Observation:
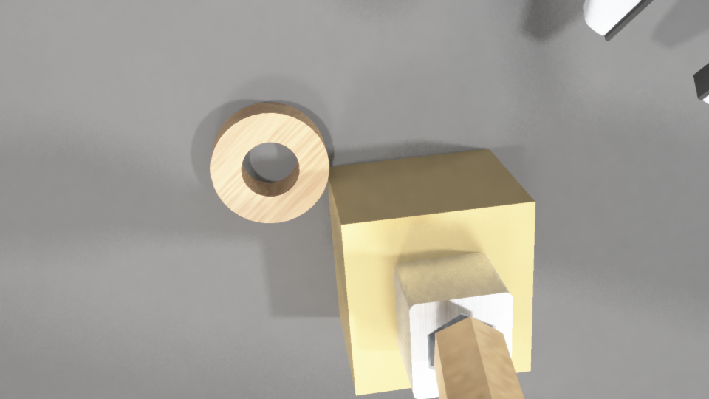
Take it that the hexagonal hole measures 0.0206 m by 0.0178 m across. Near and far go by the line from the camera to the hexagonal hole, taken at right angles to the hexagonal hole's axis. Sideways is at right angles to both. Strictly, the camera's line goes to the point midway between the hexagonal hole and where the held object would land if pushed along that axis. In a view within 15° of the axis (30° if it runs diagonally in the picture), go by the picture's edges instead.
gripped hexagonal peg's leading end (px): [468, 349]
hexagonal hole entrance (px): [461, 347]
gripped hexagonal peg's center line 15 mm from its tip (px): [476, 384]
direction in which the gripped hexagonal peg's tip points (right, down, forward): [0.00, -0.40, 0.92]
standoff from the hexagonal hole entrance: 0.009 m
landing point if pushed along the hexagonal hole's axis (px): [459, 330]
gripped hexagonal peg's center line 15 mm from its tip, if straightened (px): [484, 384]
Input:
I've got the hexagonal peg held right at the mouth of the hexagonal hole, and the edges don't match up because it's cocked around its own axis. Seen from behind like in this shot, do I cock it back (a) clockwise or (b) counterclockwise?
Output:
b
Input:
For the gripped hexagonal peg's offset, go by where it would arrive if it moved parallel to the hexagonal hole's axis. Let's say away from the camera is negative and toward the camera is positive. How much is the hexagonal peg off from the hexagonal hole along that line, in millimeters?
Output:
+5 mm
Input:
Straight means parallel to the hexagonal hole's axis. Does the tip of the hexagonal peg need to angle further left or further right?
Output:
Further left
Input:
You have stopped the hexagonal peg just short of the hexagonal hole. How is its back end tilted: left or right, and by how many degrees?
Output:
Left, 7°
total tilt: 7°
